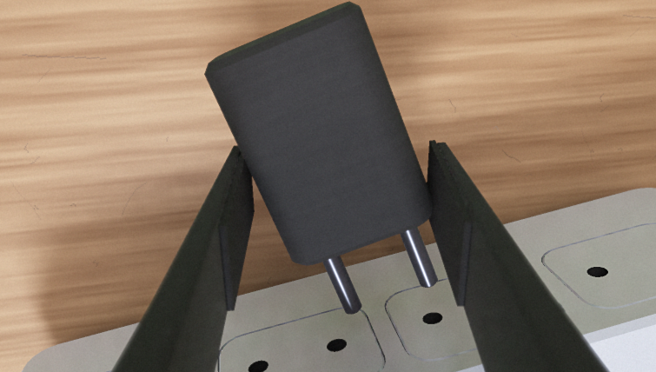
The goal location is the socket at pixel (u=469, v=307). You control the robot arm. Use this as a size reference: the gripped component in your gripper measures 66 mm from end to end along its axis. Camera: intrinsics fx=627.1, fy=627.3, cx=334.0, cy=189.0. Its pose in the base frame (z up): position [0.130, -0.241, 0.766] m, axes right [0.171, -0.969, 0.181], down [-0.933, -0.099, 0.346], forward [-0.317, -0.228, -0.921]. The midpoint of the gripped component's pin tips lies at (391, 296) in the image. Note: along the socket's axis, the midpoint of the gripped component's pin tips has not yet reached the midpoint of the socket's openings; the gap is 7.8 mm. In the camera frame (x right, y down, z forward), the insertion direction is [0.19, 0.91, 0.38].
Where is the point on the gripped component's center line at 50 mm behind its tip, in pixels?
(310, 103)
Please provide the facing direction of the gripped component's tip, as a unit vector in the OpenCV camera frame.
[0.37, 0.87, 0.31]
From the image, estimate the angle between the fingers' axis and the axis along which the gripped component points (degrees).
96.1°
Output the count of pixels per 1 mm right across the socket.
4.2
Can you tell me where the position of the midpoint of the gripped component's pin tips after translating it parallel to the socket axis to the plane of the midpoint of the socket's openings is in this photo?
(396, 323)
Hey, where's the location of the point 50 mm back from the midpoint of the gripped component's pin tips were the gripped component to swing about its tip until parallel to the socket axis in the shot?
(353, 93)
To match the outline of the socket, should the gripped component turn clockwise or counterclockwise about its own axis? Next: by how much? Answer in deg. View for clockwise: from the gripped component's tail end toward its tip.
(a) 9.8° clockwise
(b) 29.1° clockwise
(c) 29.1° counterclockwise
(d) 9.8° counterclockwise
d
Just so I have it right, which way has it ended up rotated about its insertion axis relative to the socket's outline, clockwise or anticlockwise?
Clockwise
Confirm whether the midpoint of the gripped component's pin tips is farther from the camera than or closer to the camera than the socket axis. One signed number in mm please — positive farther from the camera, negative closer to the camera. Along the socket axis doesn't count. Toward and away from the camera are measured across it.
-2.6
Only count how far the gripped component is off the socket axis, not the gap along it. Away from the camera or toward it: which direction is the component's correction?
Away from the camera.
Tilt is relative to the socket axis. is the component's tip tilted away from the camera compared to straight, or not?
no
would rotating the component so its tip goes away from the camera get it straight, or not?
yes
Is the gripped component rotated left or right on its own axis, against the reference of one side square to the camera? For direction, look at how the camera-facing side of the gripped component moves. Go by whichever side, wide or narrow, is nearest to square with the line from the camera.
left
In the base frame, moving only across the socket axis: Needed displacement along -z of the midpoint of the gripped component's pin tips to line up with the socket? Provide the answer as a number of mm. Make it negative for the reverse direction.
-1.7
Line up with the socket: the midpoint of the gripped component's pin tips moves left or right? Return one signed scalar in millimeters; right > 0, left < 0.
17.9
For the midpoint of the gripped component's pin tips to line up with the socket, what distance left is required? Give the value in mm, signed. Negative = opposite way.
-17.9
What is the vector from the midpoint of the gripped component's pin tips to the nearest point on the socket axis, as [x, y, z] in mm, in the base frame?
[6.6, -16.8, 1.7]
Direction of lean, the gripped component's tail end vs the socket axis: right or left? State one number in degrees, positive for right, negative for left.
-11.0
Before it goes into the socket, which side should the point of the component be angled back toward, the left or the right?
It should be angled back toward the left.
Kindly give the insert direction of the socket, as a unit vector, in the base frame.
[-0.93, -0.36, 0.00]
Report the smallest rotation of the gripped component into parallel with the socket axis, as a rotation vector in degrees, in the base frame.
[2, -5, -10]
